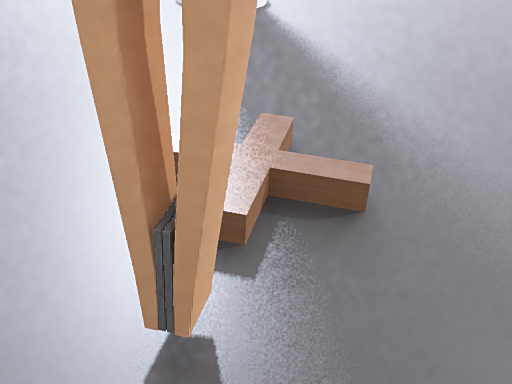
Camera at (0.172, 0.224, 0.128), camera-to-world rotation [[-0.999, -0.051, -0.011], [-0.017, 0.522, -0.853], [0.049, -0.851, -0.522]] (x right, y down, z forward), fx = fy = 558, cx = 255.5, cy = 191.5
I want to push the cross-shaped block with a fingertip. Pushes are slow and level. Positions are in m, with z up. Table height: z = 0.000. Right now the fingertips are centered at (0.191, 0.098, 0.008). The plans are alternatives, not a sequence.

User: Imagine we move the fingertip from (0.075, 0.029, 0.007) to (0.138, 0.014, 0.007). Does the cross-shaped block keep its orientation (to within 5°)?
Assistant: Yes

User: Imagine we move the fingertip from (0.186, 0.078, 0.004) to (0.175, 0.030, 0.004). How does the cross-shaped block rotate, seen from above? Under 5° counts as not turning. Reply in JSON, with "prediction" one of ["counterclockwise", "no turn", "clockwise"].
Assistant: {"prediction": "no turn"}

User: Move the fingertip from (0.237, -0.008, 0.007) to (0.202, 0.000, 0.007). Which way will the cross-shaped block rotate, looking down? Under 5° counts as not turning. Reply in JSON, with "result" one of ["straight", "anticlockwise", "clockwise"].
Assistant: {"result": "straight"}

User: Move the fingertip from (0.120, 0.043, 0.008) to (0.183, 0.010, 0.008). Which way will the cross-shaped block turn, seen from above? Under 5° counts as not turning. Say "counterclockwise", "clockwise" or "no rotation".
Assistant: clockwise

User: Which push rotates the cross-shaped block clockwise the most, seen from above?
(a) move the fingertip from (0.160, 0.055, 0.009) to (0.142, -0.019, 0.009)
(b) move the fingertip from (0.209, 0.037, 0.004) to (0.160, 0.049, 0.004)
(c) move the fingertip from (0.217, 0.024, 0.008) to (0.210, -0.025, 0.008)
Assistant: (c)

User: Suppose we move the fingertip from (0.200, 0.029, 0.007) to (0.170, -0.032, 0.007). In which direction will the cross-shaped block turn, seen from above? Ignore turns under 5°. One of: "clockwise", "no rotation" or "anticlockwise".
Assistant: clockwise

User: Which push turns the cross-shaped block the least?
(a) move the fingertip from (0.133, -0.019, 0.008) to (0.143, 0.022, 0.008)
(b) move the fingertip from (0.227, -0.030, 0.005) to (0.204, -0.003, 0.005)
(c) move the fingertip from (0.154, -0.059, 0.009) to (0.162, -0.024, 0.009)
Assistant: (c)

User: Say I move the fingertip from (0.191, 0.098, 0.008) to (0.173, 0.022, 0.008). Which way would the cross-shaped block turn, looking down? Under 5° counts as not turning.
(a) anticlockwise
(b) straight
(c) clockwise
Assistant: b

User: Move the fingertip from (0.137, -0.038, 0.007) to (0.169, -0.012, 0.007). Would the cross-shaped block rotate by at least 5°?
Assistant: Yes

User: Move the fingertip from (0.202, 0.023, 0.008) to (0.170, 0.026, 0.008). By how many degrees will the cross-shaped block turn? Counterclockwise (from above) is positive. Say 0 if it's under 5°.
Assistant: 18

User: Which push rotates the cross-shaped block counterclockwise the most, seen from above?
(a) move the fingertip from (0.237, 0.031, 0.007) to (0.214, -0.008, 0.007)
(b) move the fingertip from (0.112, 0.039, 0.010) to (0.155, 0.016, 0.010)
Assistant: (b)

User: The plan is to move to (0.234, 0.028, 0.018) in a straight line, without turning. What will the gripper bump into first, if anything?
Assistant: Nothing
